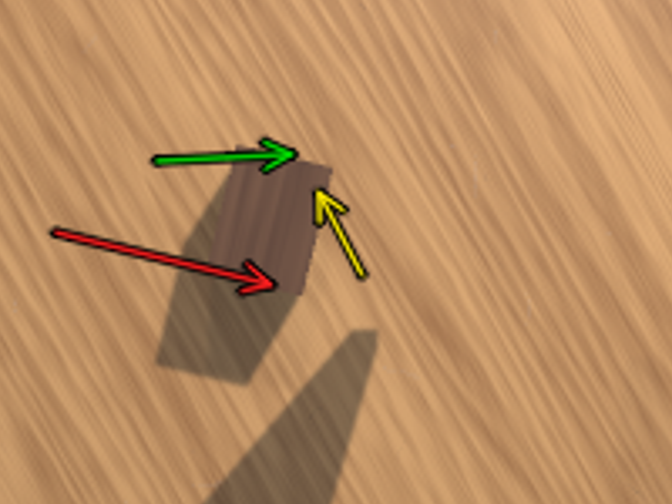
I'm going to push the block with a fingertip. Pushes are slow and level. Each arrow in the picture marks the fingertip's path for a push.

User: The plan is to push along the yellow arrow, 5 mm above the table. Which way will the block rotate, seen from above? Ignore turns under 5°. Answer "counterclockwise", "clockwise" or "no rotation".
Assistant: counterclockwise
